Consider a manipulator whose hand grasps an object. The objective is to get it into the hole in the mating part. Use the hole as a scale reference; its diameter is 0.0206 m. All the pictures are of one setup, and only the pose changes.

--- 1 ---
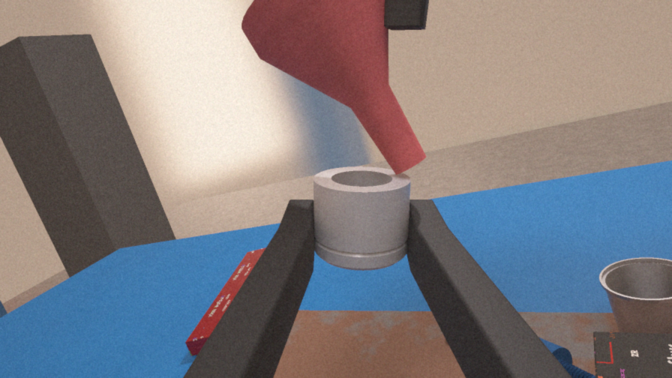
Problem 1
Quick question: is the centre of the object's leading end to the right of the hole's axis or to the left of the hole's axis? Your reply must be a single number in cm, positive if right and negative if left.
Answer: 1.6
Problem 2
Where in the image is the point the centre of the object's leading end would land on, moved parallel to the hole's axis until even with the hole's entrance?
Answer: (410, 176)
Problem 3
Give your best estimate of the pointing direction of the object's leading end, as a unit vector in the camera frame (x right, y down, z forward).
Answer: [0.52, 0.85, 0.08]

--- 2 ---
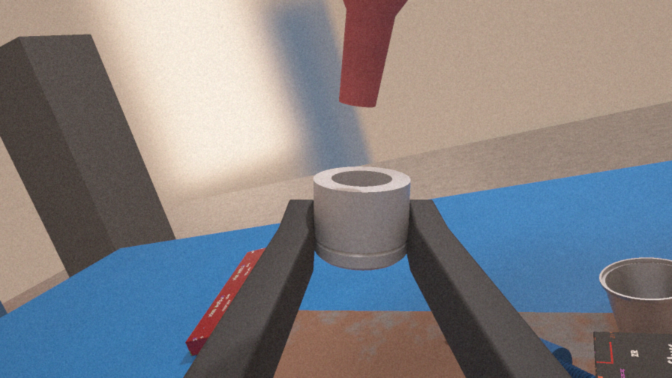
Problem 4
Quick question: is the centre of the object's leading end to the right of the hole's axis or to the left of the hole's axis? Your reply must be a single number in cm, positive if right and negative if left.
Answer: -0.2
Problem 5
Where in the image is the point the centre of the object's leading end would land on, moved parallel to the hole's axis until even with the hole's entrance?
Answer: (356, 178)
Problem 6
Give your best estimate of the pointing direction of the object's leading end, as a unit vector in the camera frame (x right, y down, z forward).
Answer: [-0.13, 0.93, 0.34]

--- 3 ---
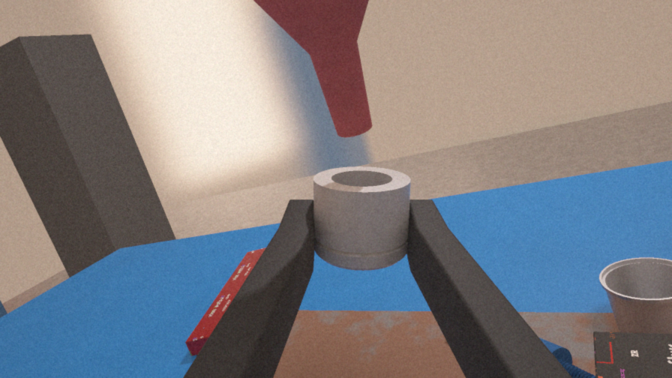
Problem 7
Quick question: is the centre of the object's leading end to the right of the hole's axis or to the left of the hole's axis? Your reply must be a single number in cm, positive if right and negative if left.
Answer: -0.3
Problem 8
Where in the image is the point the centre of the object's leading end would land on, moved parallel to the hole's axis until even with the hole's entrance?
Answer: (354, 177)
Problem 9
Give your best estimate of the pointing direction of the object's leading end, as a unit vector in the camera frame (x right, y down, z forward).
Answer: [0.26, 0.85, 0.47]

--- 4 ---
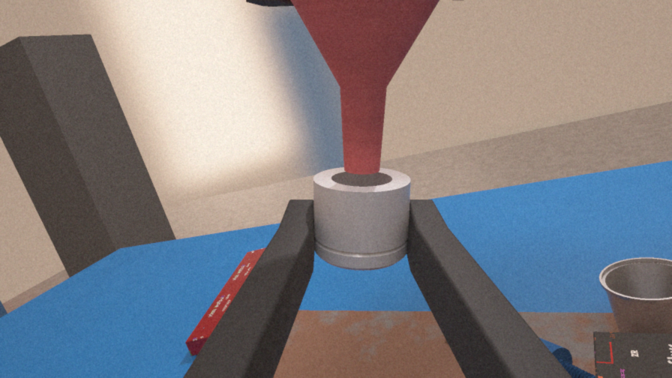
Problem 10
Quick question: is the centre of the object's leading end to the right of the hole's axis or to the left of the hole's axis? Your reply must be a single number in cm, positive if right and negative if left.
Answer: 0.0
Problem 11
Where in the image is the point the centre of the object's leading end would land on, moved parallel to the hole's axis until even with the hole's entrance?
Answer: (361, 178)
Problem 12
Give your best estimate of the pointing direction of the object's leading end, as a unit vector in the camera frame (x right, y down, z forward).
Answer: [0.00, 0.96, 0.29]
